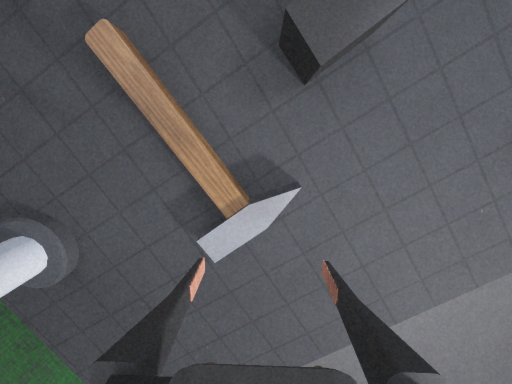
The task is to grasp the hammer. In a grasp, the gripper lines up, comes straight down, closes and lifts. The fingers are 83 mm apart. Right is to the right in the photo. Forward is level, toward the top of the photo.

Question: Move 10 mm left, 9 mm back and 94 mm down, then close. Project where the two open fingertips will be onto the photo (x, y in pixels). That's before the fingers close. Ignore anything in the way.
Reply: [217, 225] and [291, 226]

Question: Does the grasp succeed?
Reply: No.

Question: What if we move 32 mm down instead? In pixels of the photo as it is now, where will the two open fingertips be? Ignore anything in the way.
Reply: [214, 242] and [312, 244]

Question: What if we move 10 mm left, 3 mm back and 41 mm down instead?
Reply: [205, 241] and [298, 243]

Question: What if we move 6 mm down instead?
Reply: [206, 259] and [320, 262]

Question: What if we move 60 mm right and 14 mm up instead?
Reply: [291, 277] and [422, 280]
